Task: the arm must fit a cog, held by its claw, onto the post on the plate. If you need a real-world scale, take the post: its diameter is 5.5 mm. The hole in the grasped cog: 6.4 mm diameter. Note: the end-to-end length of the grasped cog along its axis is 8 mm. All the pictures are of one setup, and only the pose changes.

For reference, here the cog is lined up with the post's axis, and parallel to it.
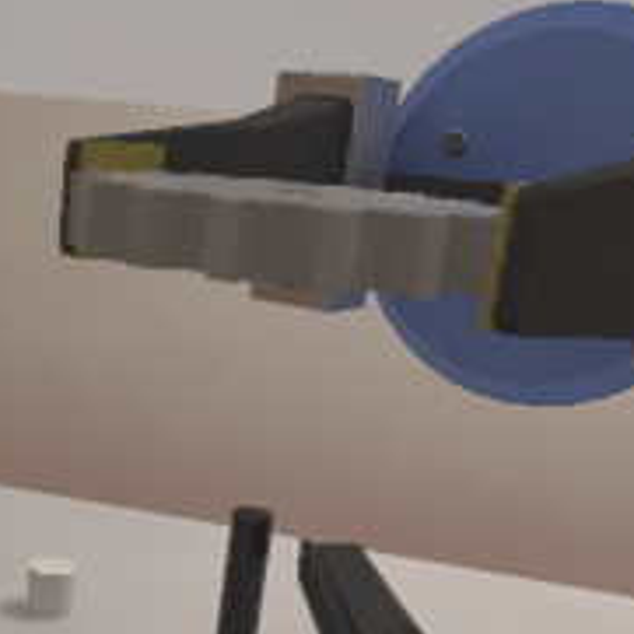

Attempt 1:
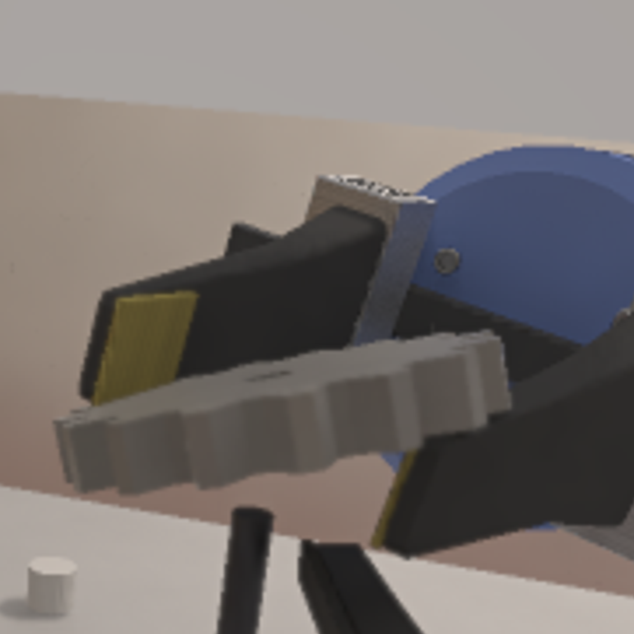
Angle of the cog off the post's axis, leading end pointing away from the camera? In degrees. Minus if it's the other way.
-7

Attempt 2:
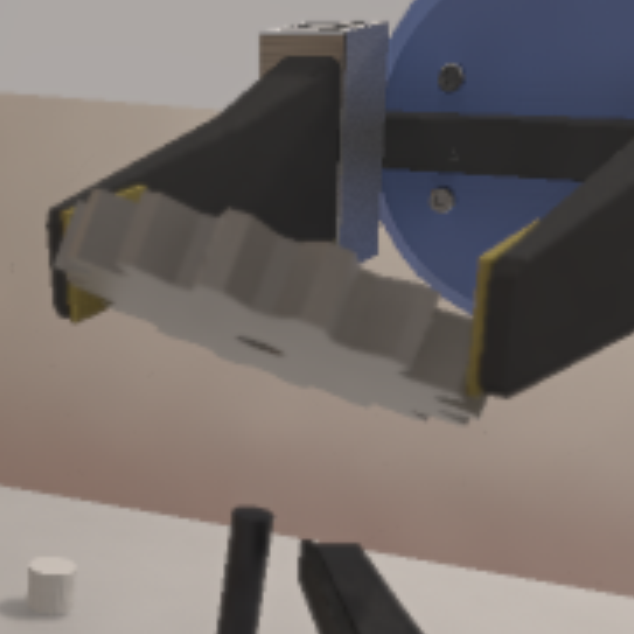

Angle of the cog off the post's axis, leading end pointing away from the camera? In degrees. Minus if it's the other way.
-19

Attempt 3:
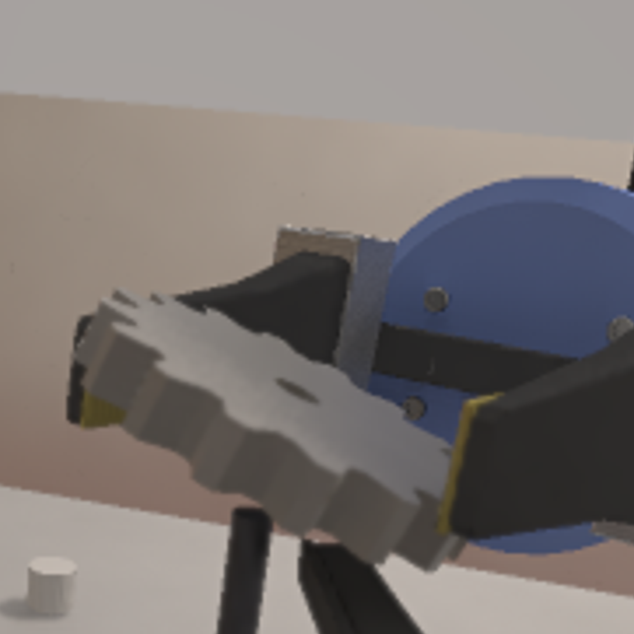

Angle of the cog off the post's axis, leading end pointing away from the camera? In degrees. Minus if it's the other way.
1

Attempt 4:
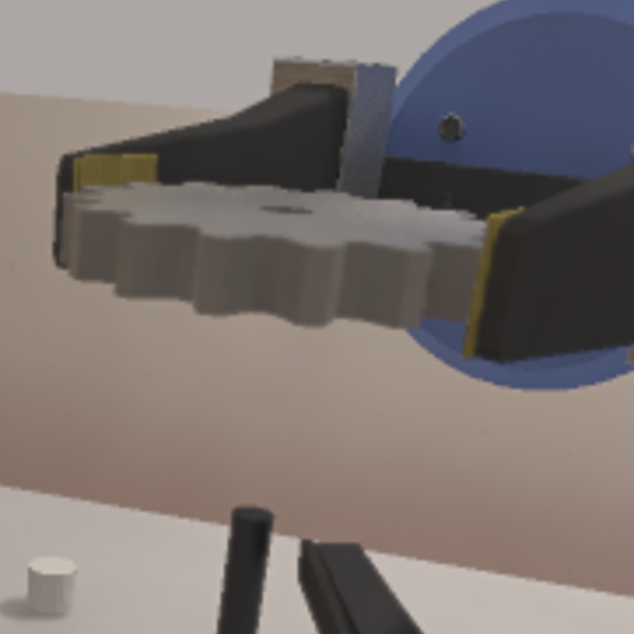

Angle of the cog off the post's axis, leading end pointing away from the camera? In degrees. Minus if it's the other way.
3

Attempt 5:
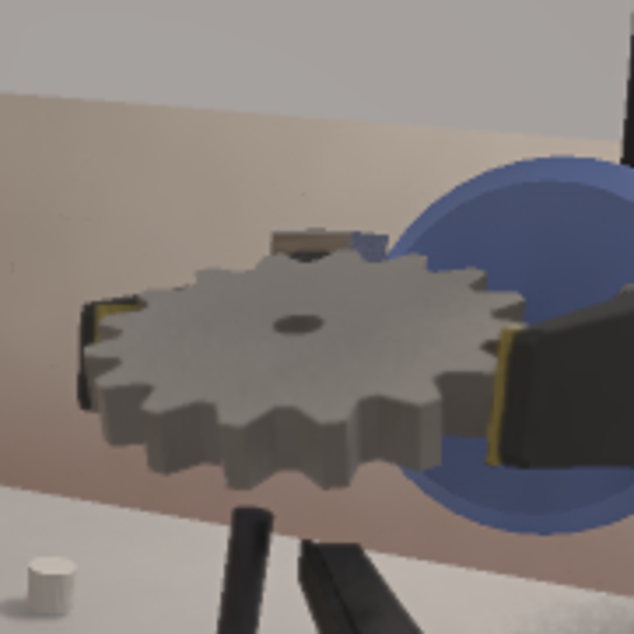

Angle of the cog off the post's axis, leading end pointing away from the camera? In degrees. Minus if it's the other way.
14

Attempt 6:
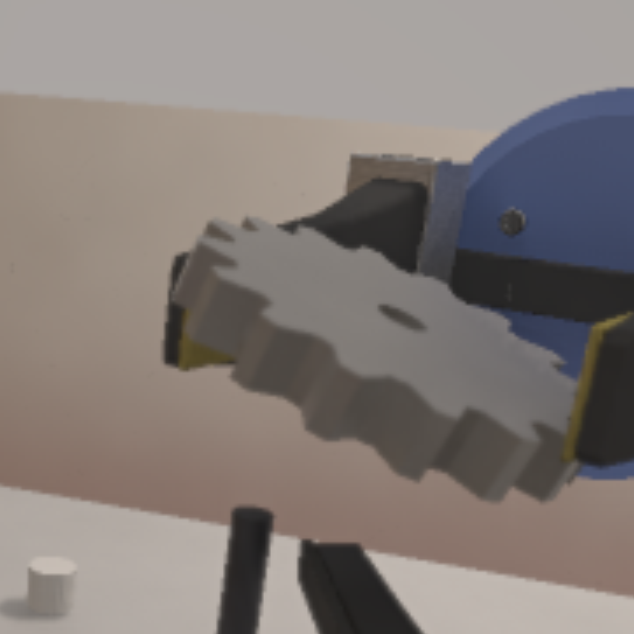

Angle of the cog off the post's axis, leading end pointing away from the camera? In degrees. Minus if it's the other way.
8

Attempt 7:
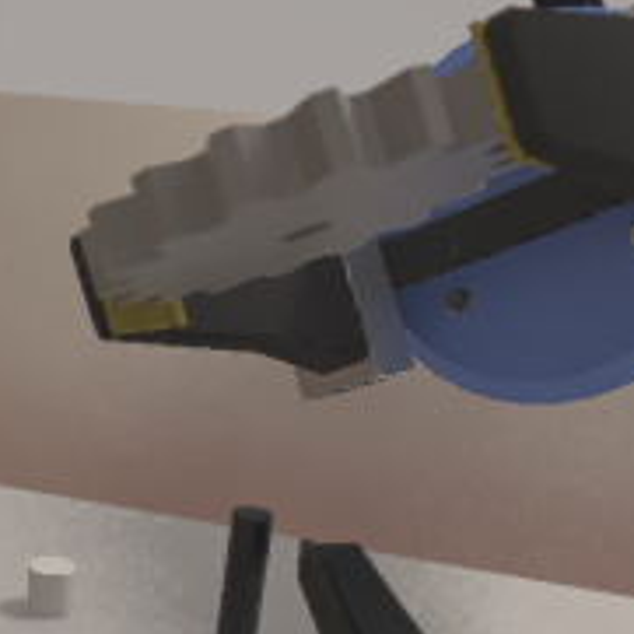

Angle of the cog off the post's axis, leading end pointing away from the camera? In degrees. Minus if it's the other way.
-16
